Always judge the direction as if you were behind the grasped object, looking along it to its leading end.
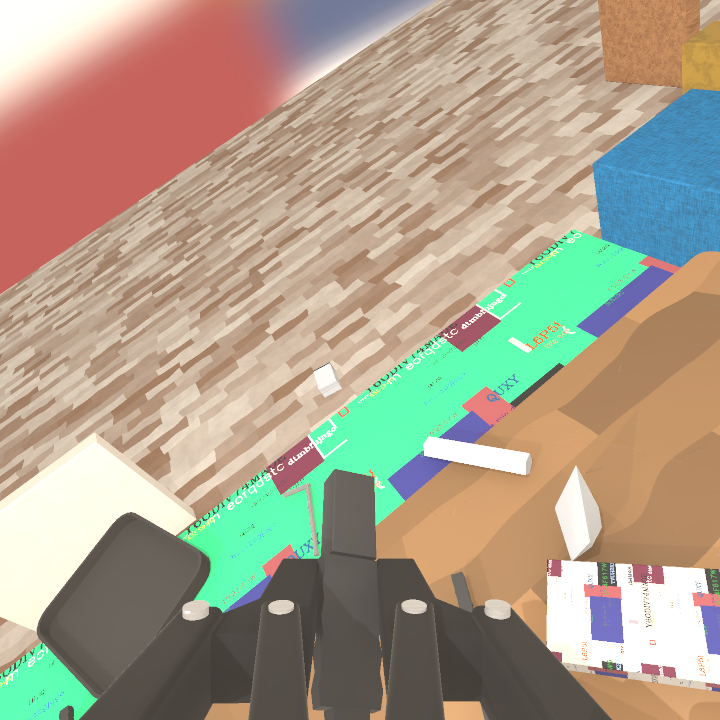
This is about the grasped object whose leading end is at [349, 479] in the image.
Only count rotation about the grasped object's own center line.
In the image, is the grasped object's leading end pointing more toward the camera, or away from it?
away
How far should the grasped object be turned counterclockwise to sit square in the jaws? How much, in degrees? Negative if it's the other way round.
21.8
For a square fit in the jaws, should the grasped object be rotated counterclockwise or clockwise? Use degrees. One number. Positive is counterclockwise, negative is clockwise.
21.8
